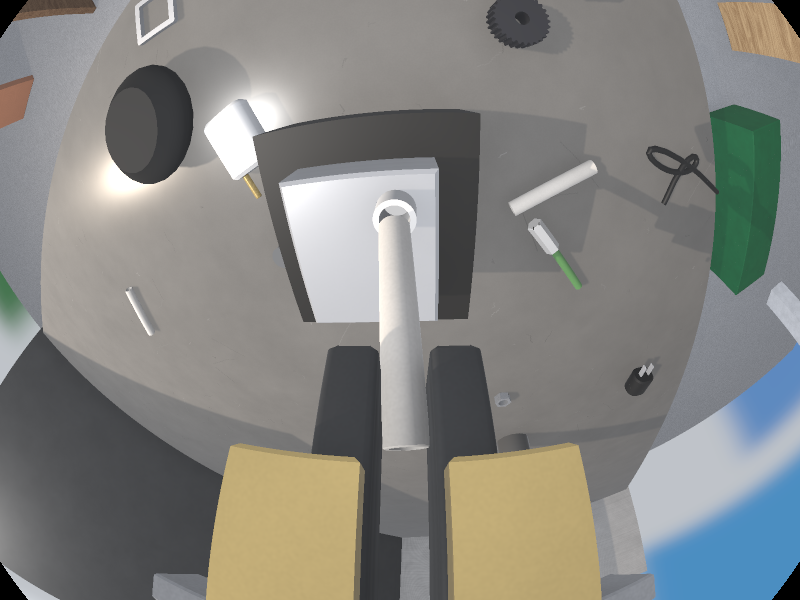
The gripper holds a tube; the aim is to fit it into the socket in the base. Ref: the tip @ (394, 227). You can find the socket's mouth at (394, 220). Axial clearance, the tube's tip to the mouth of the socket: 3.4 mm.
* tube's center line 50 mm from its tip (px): (403, 387)
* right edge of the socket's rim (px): (410, 222)
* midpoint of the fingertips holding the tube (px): (404, 369)
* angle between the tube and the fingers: 12°
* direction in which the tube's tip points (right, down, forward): [-0.05, -0.83, 0.55]
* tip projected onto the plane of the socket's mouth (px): (394, 222)
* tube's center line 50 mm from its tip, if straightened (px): (379, 348)
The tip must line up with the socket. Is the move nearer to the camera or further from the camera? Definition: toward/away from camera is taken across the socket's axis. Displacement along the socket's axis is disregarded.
nearer
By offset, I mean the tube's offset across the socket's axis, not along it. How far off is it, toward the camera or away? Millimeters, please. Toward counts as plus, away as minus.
-1.0 mm
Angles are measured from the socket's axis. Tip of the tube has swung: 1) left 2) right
1
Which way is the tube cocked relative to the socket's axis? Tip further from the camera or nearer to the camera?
nearer
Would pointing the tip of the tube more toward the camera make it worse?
Yes
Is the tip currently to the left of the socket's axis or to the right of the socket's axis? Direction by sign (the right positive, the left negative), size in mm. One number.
0.2
